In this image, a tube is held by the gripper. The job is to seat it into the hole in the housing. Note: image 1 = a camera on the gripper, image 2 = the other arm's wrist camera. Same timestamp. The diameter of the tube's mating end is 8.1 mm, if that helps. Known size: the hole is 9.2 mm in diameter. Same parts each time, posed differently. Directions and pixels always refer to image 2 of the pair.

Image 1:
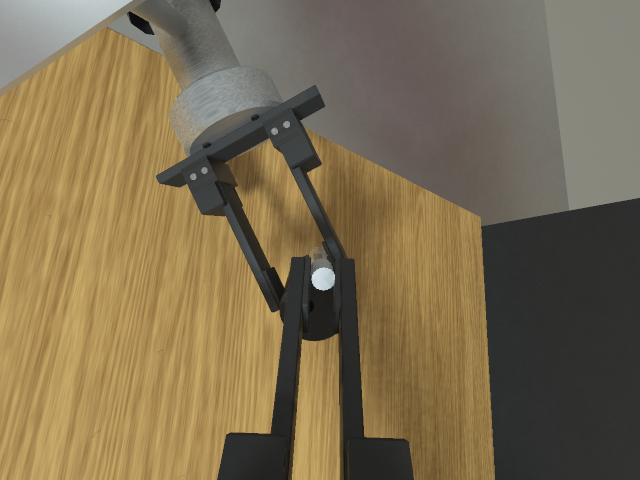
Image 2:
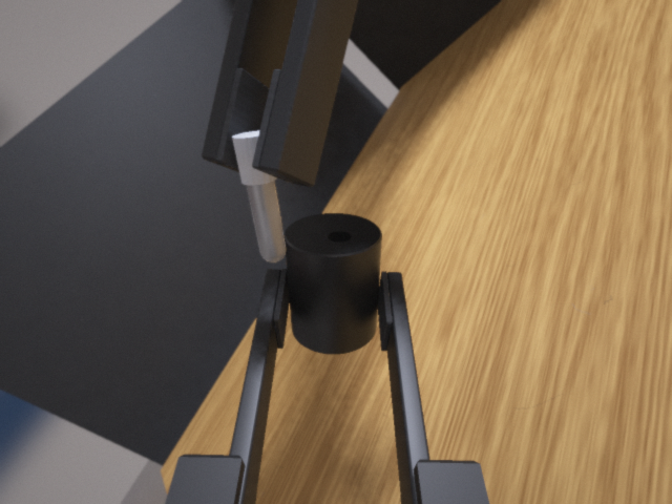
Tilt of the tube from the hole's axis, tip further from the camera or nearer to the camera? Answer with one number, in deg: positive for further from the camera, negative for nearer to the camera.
-2

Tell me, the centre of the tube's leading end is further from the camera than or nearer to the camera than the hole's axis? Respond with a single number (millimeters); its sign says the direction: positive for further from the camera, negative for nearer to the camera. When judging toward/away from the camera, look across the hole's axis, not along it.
-23.6

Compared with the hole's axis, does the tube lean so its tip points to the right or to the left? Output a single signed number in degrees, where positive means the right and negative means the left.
5
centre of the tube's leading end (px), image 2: [275, 260]
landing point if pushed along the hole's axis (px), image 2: [276, 271]

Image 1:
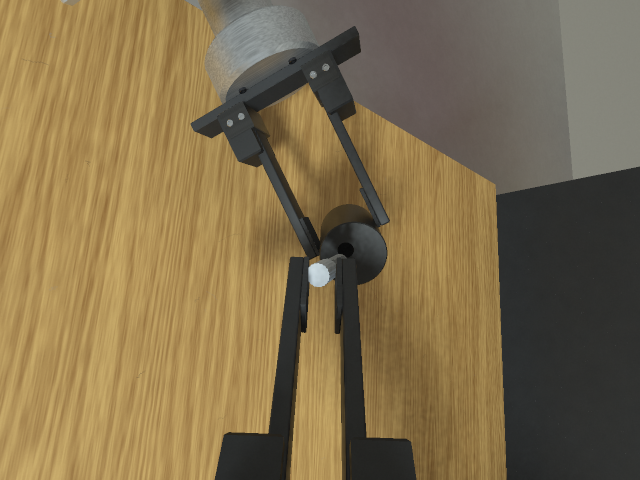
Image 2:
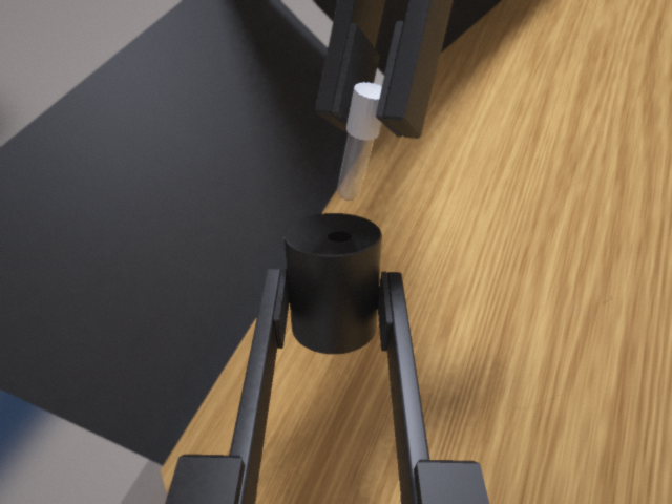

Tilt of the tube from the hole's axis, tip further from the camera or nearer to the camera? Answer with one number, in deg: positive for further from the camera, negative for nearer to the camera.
18

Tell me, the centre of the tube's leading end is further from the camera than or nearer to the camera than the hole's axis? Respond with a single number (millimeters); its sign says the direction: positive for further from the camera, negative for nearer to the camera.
-1.3

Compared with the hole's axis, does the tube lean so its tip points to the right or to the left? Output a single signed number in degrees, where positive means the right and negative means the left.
-10
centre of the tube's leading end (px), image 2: [347, 197]
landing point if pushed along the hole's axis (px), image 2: [346, 238]

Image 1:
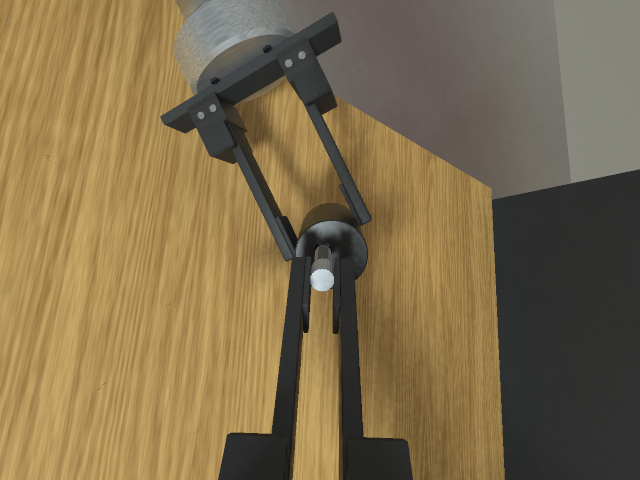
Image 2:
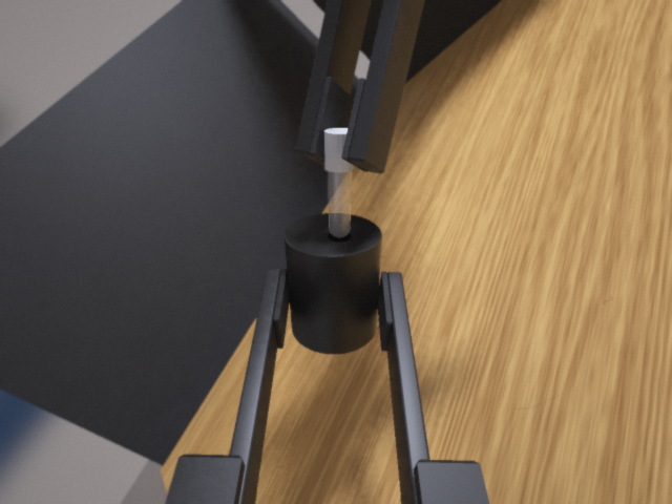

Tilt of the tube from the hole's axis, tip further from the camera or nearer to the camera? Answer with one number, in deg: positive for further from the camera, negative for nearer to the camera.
0

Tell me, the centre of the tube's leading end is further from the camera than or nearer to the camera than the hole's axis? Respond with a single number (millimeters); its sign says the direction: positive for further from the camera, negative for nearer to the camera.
0.0

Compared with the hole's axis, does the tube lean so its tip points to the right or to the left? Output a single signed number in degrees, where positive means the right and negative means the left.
0
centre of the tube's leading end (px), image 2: [339, 236]
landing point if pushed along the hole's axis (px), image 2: [339, 236]

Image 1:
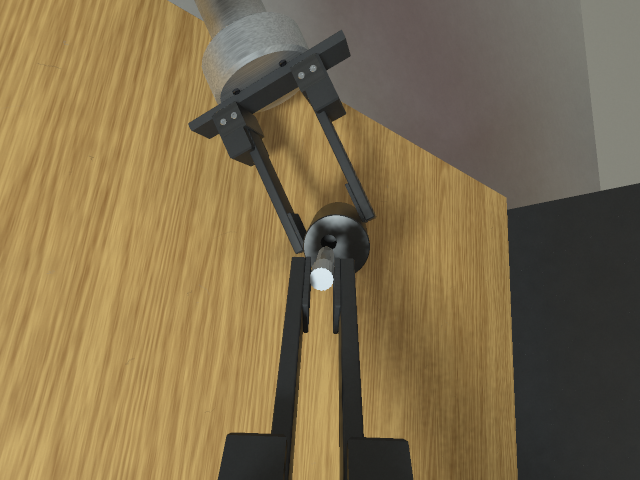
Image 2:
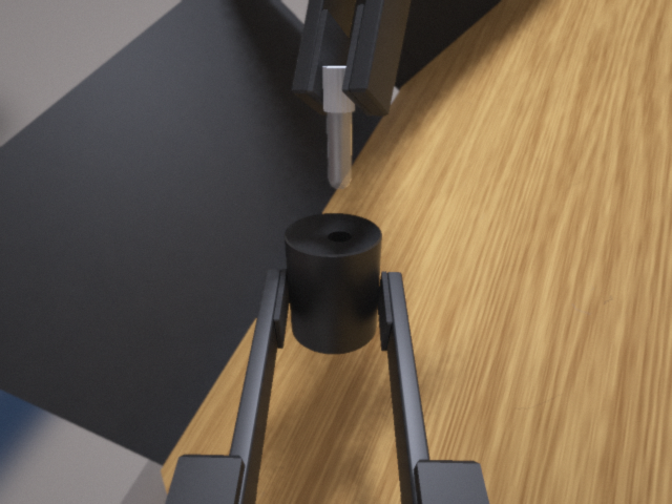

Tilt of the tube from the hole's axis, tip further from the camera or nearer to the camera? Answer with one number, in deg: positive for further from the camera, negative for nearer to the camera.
0

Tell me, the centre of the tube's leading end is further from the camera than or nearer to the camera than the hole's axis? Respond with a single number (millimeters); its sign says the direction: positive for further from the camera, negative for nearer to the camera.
0.1

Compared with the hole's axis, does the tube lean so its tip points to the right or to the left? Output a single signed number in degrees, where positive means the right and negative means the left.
0
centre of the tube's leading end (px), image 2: [339, 188]
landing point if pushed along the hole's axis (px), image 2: [339, 236]

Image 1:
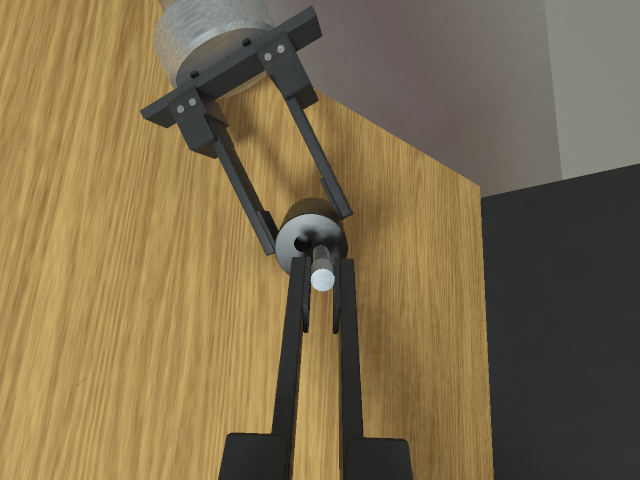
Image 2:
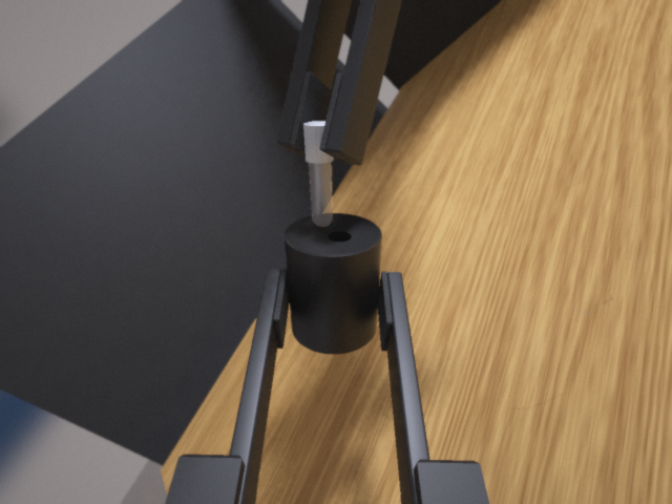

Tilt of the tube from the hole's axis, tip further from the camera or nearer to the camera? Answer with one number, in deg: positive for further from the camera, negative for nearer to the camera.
-1

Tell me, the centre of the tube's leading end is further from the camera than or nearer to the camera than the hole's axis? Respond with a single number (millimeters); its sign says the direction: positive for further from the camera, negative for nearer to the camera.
7.5

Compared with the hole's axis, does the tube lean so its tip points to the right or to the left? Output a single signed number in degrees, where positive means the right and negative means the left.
1
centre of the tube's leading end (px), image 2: [322, 225]
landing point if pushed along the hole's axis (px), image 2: [322, 228]
